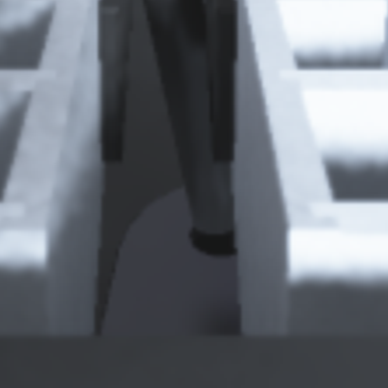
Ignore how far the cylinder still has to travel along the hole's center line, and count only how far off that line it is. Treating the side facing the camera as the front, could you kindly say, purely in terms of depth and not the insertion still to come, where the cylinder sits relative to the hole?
In front of it

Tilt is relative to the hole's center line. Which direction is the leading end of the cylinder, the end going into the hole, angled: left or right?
right
